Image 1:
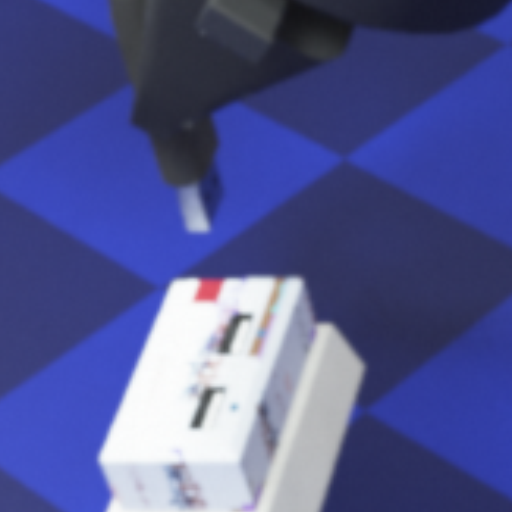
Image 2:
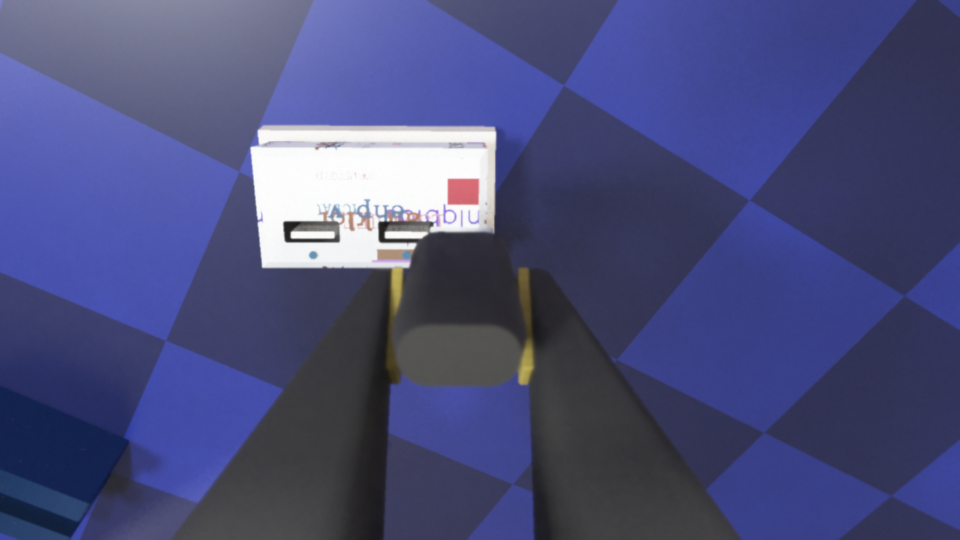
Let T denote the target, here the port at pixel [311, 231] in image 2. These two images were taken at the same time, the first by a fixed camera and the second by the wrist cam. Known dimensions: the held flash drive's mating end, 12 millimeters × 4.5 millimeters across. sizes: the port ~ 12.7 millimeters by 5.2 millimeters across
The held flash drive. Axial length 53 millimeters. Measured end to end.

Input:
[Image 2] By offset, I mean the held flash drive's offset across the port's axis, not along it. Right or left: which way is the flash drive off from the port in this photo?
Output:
It's off to the right.
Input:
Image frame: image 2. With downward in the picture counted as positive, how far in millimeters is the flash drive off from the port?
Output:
-3.6 mm
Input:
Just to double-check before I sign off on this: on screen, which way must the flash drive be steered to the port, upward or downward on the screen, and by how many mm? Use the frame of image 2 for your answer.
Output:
Downward, 3.6 mm
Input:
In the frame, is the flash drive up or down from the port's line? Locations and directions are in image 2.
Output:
It's up from the line in the frame.
